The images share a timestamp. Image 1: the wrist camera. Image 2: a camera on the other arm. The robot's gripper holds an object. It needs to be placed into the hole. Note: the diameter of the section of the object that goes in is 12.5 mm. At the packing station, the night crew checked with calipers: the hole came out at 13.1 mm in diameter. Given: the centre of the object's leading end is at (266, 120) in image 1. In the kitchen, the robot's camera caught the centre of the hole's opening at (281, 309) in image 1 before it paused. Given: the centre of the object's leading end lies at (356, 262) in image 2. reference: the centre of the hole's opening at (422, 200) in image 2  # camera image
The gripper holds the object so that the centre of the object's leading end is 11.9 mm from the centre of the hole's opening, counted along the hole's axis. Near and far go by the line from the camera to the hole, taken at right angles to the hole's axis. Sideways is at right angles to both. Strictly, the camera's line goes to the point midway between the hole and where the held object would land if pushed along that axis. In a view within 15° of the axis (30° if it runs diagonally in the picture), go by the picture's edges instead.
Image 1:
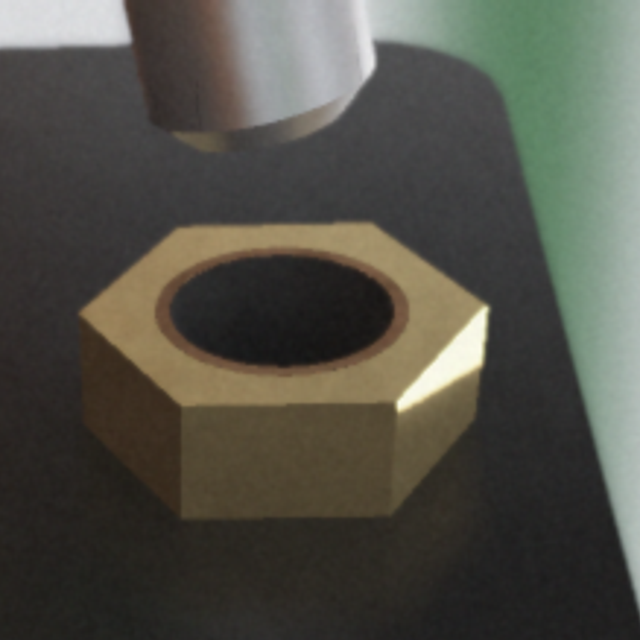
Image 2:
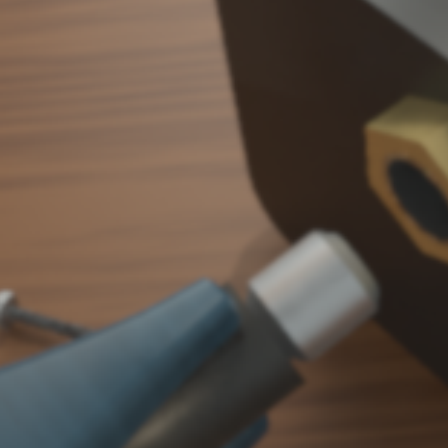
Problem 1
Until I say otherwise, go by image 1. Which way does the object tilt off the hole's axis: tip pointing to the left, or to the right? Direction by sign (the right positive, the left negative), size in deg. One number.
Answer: 12
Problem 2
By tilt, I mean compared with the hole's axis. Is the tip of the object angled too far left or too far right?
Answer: Too far right
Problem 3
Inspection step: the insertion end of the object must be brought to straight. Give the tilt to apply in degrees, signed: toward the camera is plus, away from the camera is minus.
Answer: -6°
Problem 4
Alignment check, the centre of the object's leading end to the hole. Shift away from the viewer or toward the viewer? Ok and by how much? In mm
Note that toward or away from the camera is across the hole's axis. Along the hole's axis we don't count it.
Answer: 0.6 mm away
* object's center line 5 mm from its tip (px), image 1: (248, 29)
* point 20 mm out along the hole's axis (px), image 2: (303, 293)
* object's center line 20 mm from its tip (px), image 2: (228, 360)
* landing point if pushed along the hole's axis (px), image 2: (425, 208)
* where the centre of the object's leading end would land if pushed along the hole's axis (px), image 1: (261, 314)
